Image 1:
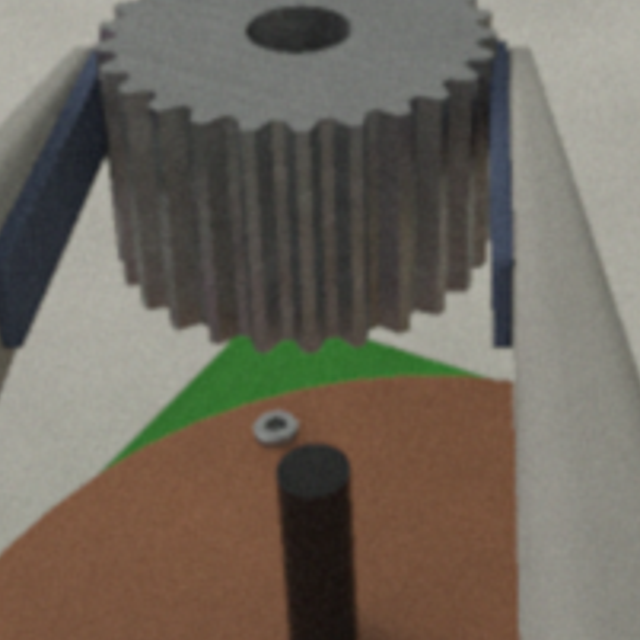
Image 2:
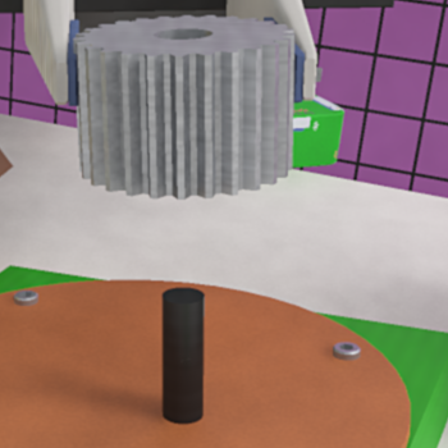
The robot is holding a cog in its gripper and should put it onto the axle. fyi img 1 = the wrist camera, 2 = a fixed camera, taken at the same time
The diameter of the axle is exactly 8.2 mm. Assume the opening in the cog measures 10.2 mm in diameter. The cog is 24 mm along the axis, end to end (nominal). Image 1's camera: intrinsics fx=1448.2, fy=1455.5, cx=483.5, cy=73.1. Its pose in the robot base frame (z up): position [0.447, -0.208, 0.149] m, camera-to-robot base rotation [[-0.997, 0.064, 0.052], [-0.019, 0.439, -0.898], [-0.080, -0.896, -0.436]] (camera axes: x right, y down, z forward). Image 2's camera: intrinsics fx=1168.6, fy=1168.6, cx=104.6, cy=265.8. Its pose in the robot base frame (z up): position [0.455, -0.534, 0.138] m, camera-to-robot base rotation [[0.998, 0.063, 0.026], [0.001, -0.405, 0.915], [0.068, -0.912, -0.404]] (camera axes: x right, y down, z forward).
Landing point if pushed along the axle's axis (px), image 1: (318, 436)
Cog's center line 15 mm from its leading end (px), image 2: (184, 84)
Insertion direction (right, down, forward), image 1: [-0.01, 0.88, 0.48]
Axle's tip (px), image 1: (313, 469)
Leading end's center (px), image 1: (306, 234)
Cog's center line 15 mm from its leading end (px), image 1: (302, 108)
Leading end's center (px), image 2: (185, 166)
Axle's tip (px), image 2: (183, 295)

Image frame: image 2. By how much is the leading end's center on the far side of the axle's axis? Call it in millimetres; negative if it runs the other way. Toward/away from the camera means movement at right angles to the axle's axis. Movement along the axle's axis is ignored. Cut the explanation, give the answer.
-5

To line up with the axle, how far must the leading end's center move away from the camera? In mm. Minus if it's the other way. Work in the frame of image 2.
5
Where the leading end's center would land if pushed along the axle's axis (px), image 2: (184, 305)
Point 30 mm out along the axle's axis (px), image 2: (183, 144)

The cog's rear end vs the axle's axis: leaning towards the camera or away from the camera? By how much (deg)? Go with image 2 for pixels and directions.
0 deg

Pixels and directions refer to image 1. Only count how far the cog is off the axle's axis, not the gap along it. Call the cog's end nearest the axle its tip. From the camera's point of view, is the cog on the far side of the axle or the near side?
The far side

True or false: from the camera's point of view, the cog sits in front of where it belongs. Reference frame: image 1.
False
